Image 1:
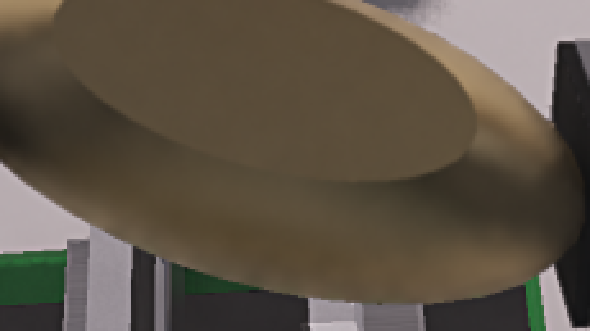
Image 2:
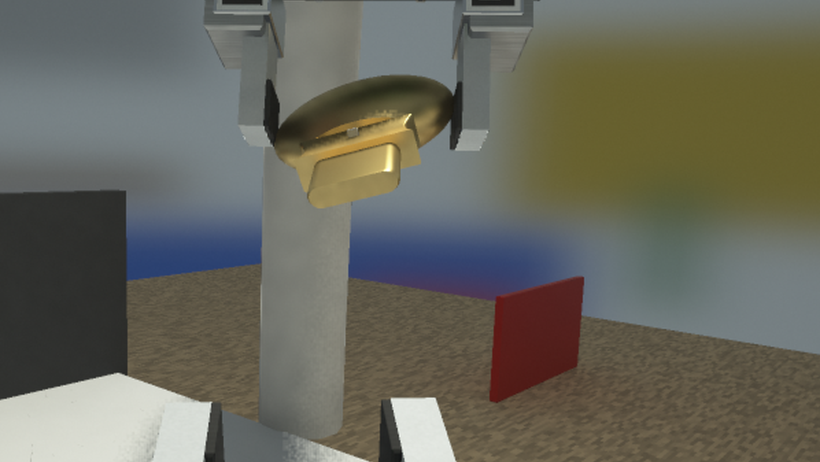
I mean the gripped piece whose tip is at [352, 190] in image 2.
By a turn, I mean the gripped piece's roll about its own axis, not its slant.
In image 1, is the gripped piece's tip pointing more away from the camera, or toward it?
Away

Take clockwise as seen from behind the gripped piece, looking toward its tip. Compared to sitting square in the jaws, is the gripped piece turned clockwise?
Yes

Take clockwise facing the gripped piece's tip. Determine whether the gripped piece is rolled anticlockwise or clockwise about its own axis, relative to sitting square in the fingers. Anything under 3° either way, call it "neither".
Anticlockwise

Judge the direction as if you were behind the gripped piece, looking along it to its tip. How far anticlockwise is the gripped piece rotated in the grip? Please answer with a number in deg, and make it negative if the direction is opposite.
-16.9
